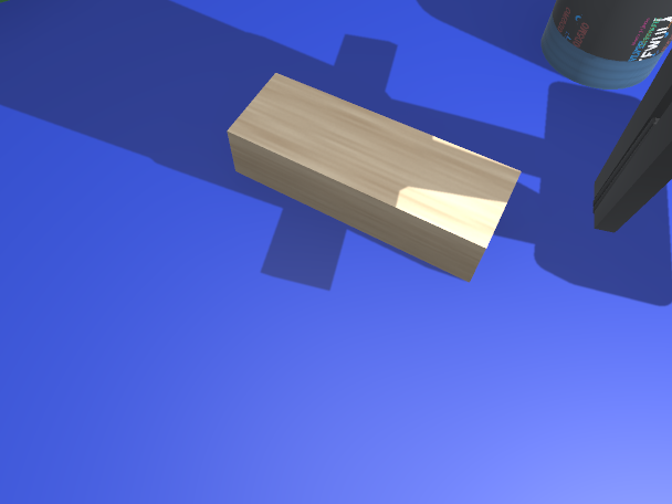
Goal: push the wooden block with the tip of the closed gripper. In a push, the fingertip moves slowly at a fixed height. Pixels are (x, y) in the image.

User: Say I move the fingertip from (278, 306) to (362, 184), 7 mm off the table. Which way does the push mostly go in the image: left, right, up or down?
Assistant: up

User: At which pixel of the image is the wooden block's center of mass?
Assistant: (366, 171)

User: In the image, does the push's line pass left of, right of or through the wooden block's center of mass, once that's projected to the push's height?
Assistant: Through it

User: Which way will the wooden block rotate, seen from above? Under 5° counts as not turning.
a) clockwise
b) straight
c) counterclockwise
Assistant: b
